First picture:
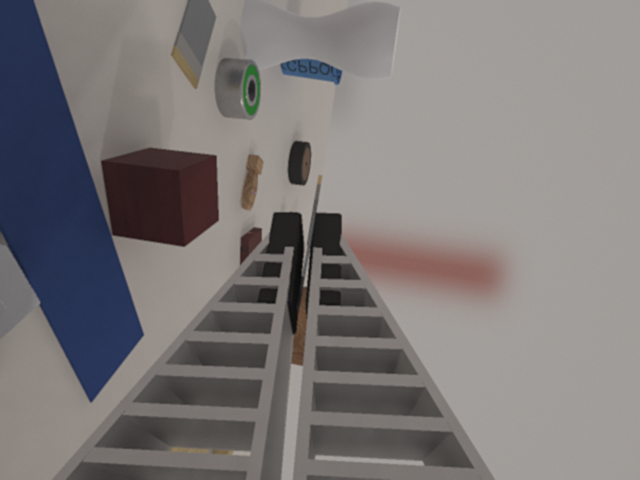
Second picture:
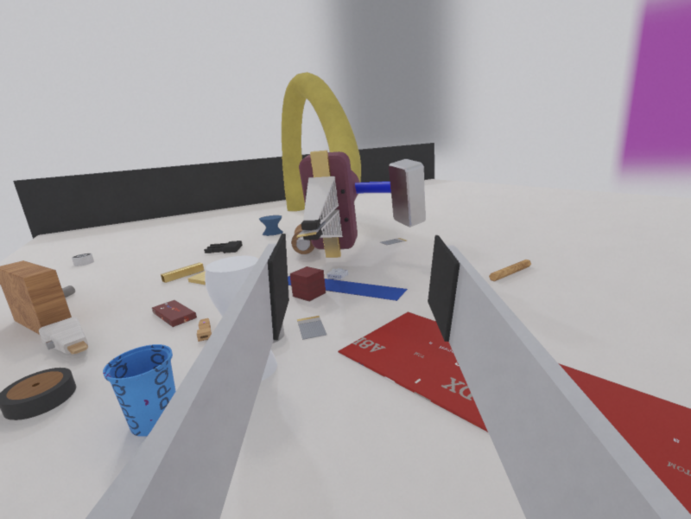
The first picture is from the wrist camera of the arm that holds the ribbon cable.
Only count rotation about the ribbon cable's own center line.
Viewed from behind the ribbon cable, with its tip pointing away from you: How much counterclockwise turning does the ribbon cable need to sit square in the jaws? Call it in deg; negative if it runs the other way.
+9
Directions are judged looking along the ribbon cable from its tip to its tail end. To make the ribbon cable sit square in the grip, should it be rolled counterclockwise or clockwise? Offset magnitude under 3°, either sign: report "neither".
Clockwise
